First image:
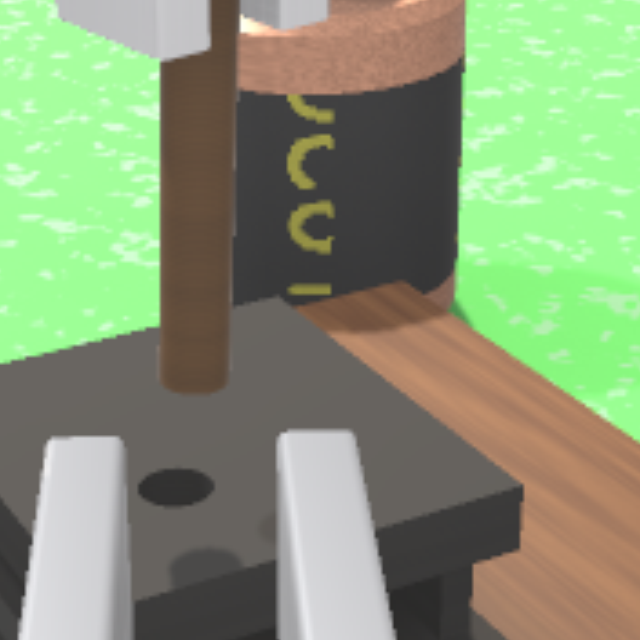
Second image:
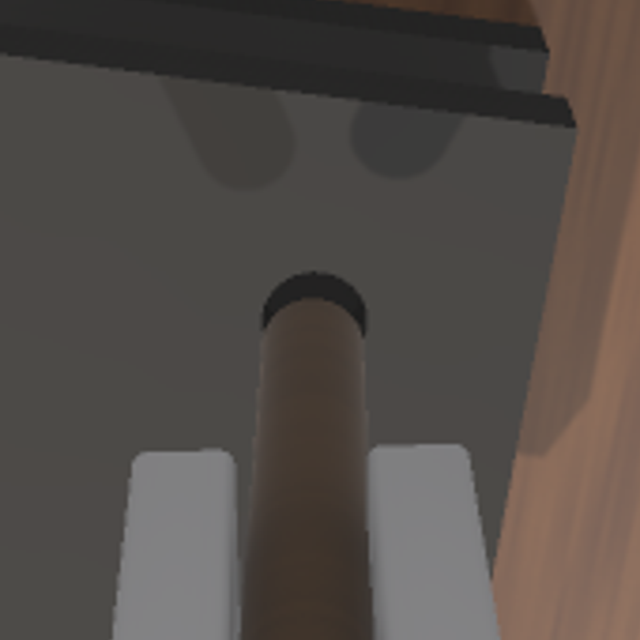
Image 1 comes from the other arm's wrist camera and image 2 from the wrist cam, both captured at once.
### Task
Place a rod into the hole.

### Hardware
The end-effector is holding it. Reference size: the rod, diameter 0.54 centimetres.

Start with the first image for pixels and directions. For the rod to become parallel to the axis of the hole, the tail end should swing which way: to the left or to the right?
left
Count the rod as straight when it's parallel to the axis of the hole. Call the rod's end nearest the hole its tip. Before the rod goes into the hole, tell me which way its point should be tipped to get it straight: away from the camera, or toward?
Toward
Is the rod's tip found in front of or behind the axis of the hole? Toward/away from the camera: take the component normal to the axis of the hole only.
in front
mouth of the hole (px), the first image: (176, 487)
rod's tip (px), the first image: (194, 377)
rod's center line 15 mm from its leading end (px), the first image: (197, 194)
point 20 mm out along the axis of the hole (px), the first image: (165, 255)
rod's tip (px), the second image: (312, 347)
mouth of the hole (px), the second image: (314, 321)
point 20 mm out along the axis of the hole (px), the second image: (321, 469)
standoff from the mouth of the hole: 11 mm
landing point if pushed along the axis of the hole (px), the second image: (309, 274)
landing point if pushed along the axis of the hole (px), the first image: (199, 500)
